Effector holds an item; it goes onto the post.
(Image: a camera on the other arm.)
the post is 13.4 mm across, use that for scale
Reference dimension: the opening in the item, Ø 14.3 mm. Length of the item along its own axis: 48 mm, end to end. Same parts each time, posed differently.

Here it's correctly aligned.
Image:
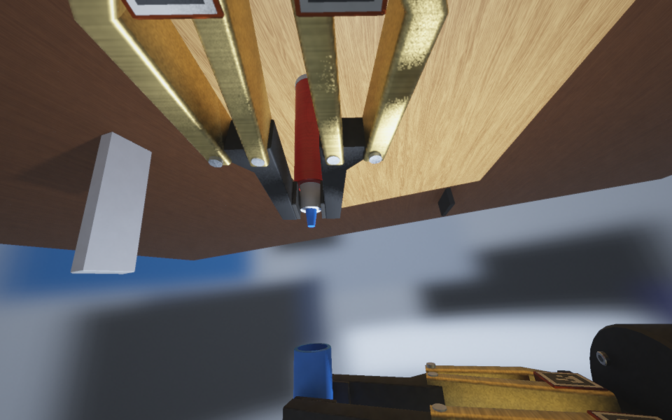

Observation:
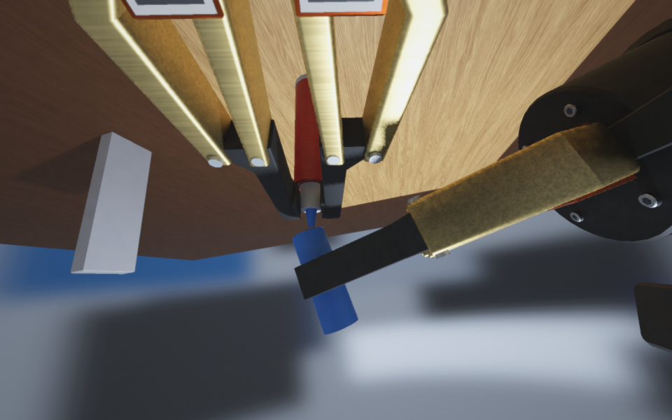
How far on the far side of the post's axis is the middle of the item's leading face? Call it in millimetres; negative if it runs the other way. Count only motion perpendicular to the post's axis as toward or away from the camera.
-4.3
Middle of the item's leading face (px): (307, 233)
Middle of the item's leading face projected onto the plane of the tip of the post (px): (307, 224)
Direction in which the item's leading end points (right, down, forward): [-0.37, -0.89, 0.29]
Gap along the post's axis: 5.3 mm

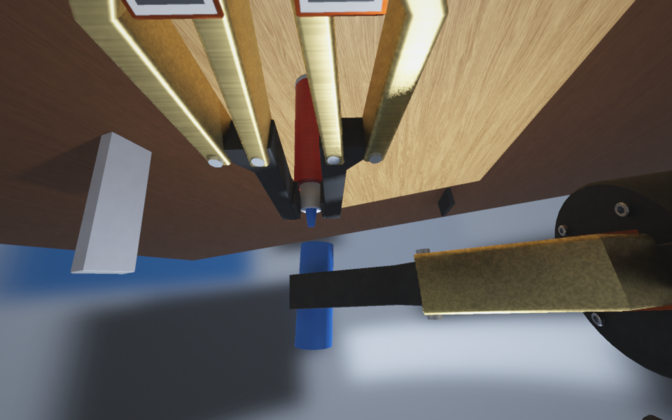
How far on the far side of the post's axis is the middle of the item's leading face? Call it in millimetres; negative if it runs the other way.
-1.6
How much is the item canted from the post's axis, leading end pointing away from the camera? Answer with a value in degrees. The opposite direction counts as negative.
0
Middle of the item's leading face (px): (317, 244)
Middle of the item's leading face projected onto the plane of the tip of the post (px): (317, 225)
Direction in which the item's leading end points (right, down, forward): [0.01, -0.94, 0.33]
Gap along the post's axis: 10.7 mm
